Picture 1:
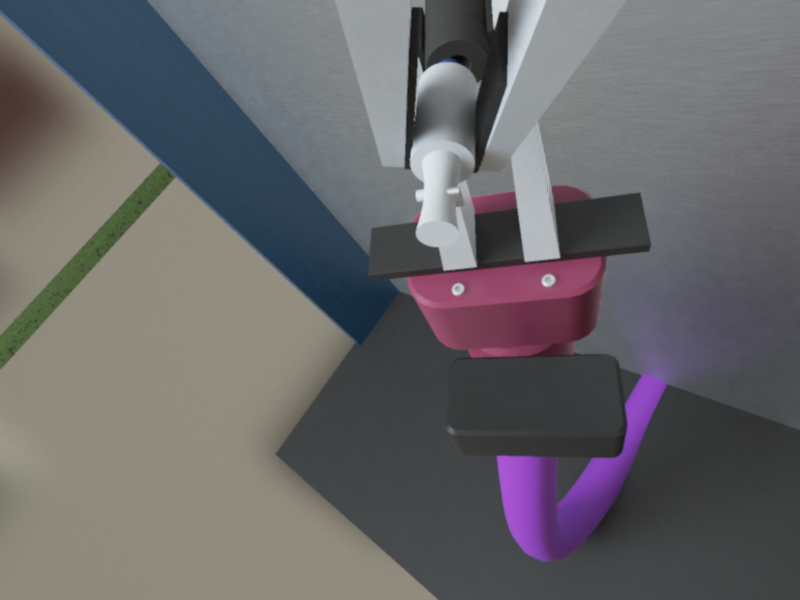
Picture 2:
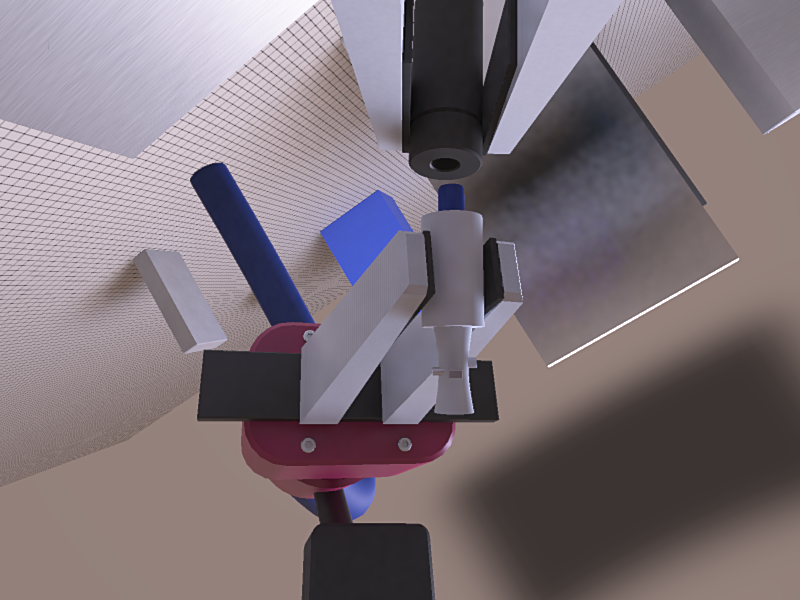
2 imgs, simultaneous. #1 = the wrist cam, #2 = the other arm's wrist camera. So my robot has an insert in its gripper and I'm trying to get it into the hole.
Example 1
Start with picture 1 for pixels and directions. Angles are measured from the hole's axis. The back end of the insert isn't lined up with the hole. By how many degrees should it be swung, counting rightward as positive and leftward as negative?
+3°

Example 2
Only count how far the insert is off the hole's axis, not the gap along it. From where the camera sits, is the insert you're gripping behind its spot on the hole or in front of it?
In front

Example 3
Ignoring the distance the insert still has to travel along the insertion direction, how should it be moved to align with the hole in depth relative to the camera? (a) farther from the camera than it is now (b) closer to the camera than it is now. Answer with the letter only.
a

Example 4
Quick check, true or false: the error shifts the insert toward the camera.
True

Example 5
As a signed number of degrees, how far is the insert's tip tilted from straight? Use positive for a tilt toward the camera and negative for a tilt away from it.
-6°

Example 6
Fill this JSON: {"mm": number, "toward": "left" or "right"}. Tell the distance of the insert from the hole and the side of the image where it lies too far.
{"mm": 2, "toward": "left"}
